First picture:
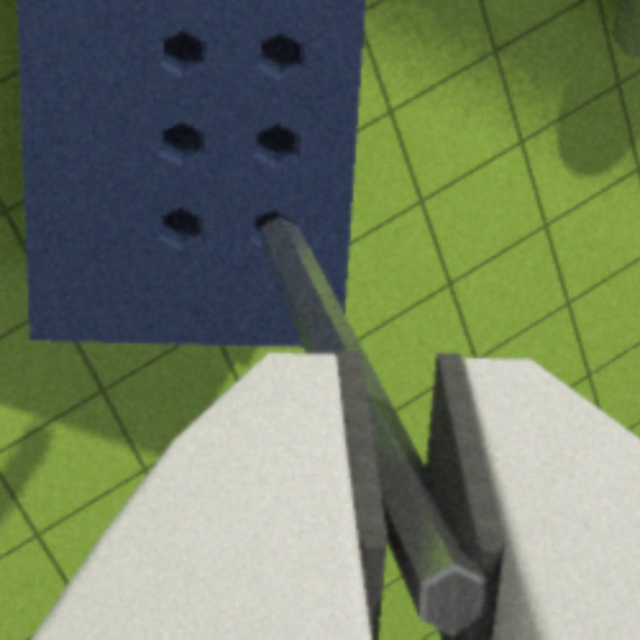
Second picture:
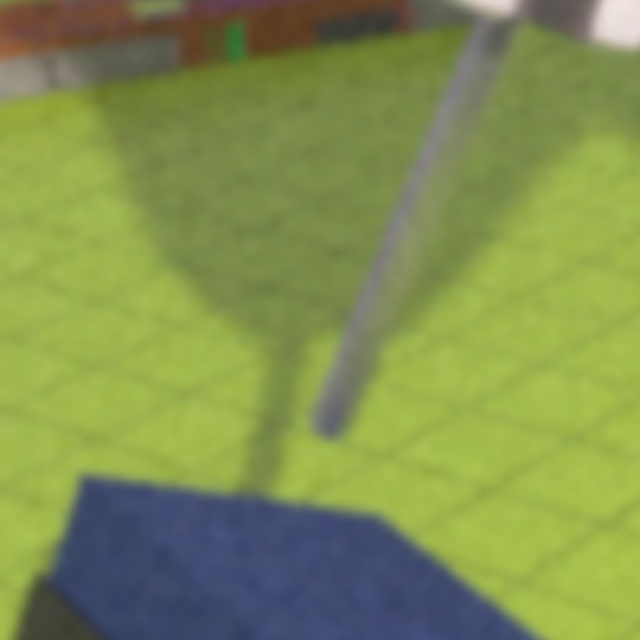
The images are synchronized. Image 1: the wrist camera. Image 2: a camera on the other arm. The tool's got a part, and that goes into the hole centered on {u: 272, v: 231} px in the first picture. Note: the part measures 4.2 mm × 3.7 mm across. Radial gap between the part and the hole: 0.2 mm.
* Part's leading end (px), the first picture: x=279, y=236
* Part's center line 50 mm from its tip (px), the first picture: x=398, y=485
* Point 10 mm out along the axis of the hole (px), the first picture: x=276, y=288
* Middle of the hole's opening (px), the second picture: x=225, y=542
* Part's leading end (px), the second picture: x=327, y=430
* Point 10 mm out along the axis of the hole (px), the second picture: x=254, y=446
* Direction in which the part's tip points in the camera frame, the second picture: [-0.36, 0.77, 0.52]
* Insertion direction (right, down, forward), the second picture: [-0.30, 0.92, 0.24]
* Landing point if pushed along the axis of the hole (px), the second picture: x=278, y=586
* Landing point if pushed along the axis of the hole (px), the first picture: x=272, y=149

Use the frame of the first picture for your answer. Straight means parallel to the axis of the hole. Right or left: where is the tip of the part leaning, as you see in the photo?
left

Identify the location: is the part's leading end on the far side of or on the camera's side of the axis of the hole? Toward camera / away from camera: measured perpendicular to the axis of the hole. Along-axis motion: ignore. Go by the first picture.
Camera's side

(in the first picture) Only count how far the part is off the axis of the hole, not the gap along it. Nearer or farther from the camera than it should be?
nearer

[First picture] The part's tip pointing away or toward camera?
away

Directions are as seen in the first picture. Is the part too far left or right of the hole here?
right

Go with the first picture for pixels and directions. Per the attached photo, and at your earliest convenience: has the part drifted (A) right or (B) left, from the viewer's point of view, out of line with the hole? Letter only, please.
A
